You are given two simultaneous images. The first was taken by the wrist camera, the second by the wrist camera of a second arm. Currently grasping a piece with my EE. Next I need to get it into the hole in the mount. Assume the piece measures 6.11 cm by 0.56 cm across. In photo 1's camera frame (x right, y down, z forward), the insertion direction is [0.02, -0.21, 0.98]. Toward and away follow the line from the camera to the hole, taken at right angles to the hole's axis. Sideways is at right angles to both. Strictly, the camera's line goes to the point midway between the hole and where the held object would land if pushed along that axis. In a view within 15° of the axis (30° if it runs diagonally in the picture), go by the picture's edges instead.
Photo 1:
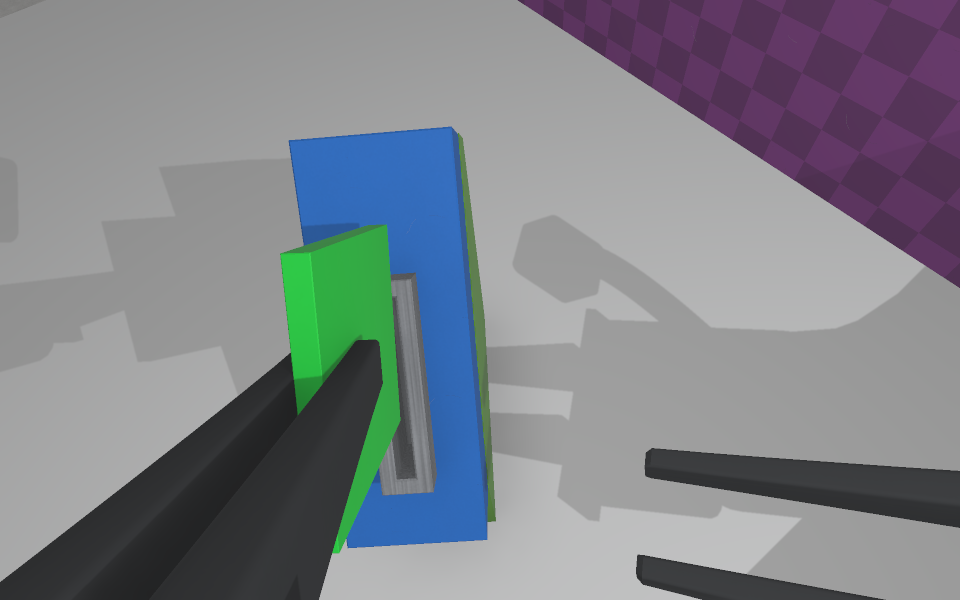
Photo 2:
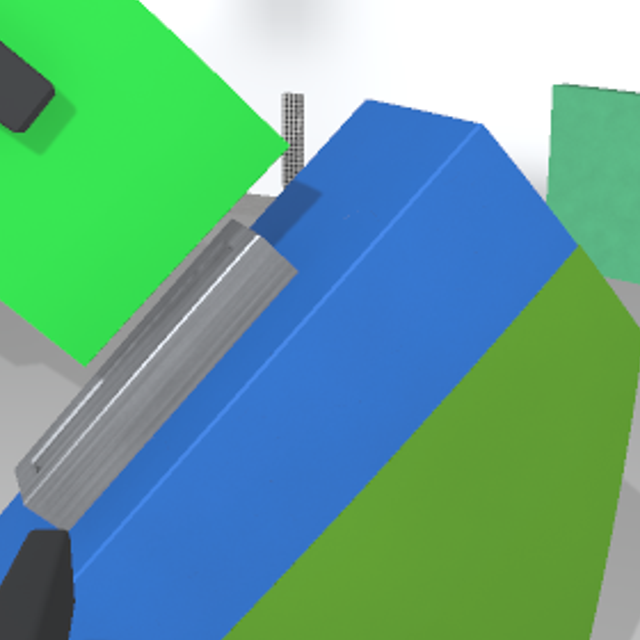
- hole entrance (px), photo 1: (395, 392)
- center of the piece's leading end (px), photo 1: (384, 326)
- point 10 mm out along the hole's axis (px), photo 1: (390, 404)
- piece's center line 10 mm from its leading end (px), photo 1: (377, 334)
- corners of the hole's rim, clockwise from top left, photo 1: (374, 299), (395, 297), (415, 479), (396, 480)
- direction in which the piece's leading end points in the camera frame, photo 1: [0.05, -0.21, 0.98]
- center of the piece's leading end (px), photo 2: (183, 253)
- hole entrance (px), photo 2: (128, 357)
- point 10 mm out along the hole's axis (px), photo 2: (92, 329)
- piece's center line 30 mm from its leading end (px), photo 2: (74, 157)
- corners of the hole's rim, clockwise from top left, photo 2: (222, 241), (232, 248), (35, 473), (31, 461)
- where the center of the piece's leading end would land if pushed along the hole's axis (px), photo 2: (204, 271)
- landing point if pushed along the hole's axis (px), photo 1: (388, 321)

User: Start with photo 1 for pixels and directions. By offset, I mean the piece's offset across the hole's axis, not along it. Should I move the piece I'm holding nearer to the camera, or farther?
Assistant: I should move it farther.

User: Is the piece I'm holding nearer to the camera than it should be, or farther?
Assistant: It's nearer than it should be.

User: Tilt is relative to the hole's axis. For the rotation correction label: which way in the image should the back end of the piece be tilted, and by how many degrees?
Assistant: Right, 2°

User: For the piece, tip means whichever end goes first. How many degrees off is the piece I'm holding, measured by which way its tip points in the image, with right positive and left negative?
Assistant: 2°

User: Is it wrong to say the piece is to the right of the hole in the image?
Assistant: Yes

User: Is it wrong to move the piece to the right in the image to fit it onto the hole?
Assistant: No

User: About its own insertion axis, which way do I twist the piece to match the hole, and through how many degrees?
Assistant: Counterclockwise, through 2 degrees.

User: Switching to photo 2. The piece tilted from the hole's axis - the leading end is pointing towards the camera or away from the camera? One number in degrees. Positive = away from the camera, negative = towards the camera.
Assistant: -2

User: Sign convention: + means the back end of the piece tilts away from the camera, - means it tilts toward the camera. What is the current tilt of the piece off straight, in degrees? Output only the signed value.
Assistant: +2
